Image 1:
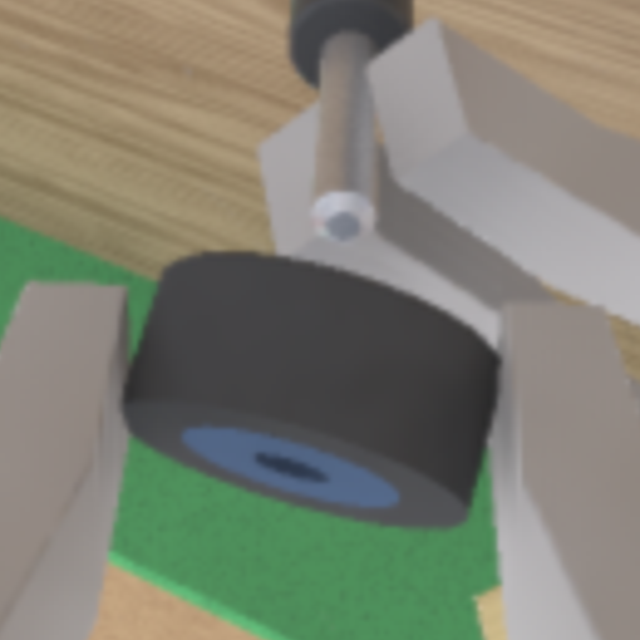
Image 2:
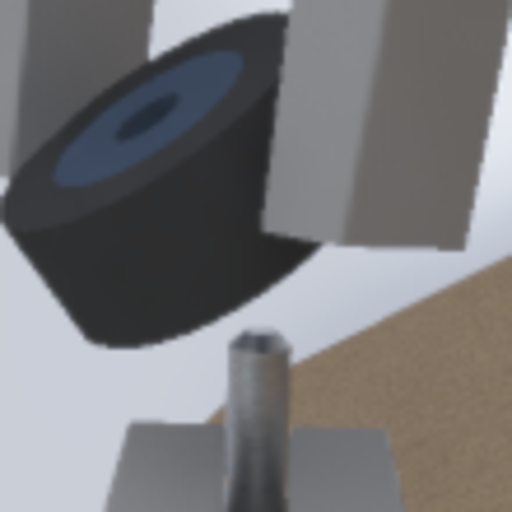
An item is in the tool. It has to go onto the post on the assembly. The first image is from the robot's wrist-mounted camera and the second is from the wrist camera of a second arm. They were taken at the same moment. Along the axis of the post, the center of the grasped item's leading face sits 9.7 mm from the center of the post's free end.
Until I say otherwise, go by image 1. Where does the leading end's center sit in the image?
[333, 321]
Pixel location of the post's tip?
[343, 226]
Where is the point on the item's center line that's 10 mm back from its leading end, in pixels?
[304, 418]
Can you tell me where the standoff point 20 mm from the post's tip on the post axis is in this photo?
[337, 358]
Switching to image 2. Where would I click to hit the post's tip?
[260, 331]
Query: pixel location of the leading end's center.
[229, 239]
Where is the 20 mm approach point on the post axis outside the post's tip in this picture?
[266, 132]
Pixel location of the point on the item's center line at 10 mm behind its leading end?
[174, 158]
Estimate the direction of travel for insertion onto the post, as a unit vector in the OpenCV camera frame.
[-0.02, 0.98, 0.21]
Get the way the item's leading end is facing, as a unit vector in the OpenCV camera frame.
[0.53, 0.76, 0.38]
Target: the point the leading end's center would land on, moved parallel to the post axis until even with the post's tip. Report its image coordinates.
[227, 335]
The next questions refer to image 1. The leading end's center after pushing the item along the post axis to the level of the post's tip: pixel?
[336, 259]
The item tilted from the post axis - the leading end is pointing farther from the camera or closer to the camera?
Closer
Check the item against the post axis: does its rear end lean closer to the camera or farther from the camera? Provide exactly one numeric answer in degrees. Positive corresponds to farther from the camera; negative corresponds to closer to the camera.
34
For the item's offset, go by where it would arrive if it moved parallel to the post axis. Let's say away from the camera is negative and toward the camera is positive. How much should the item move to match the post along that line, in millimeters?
+4.2 mm
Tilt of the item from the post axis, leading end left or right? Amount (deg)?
Right, 13 deg
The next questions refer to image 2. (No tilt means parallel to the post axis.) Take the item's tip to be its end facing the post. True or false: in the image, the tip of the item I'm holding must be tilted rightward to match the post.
False
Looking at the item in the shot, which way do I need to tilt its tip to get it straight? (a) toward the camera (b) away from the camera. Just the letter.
a
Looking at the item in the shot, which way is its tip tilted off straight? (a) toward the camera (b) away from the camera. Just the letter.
b
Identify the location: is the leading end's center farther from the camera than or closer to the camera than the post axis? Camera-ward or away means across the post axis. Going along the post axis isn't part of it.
Closer
